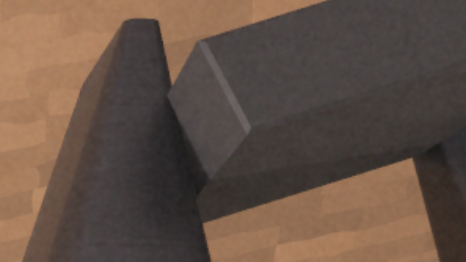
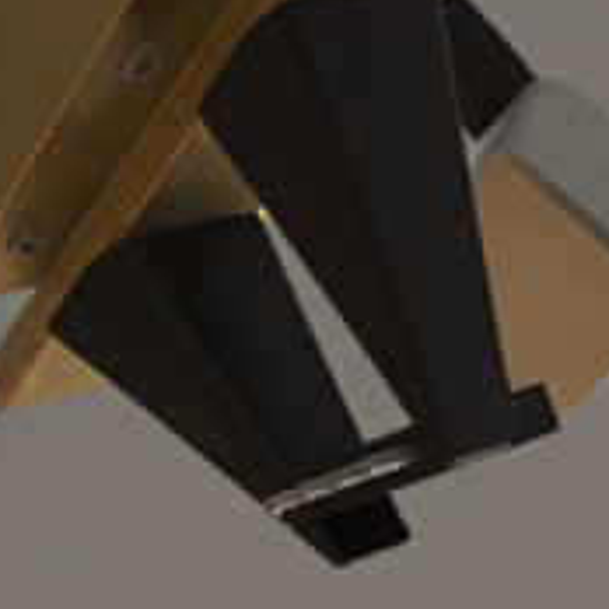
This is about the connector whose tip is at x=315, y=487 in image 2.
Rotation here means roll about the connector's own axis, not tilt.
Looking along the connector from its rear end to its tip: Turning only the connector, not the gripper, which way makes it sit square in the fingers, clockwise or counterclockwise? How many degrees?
Clockwise, 17°
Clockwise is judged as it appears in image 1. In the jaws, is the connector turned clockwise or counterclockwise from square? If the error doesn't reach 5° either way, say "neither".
Counterclockwise
